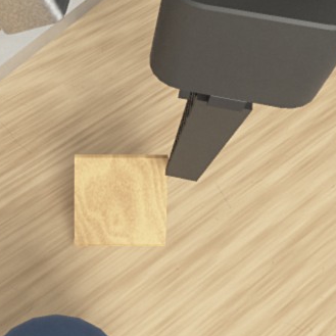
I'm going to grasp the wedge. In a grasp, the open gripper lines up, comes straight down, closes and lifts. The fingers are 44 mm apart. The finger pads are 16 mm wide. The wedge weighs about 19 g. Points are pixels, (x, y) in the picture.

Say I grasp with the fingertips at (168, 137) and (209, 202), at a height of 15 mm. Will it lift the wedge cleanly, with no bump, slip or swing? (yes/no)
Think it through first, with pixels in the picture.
Way in: clear.
Between the pads: nothing. They close 5 mm to the side of it.
Answer: no
